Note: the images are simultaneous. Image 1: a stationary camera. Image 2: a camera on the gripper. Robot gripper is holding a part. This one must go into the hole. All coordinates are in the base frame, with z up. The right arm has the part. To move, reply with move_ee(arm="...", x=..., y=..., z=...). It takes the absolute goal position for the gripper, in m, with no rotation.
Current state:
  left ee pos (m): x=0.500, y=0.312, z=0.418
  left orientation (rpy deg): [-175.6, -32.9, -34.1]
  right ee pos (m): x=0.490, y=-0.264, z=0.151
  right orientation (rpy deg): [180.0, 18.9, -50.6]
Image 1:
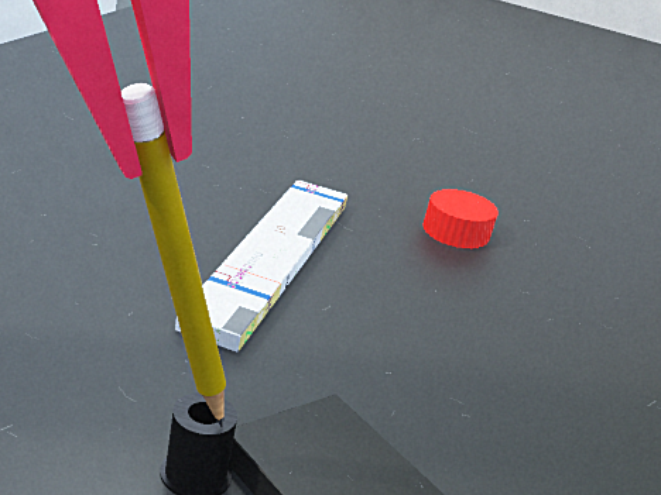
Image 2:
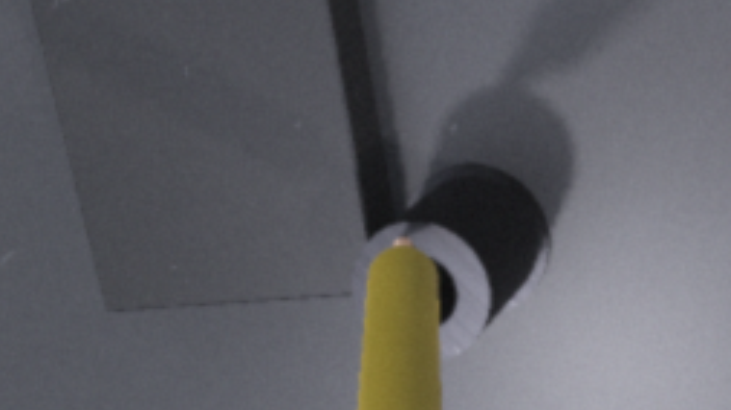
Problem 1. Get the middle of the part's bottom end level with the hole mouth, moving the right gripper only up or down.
move_ee(arm="right", x=0.490, y=-0.264, z=0.150)
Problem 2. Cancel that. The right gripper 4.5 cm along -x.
move_ee(arm="right", x=0.445, y=-0.264, z=0.151)
